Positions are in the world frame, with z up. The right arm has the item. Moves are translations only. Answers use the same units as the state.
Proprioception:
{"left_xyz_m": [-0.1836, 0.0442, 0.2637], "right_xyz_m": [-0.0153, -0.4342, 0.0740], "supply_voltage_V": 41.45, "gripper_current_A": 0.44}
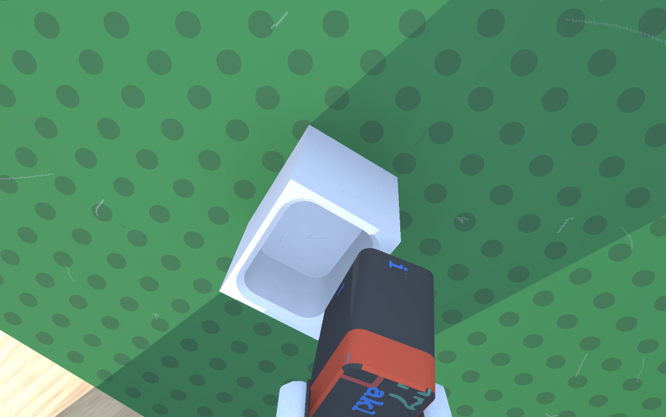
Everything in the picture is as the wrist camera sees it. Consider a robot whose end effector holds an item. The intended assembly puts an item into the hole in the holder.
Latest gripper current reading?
0.44 A
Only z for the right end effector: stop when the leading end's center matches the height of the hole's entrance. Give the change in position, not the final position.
[0.0000, 0.0000, -0.0052]
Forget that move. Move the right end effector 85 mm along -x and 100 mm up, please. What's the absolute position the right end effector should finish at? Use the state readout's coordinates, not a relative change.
[-0.1003, -0.4342, 0.1740]
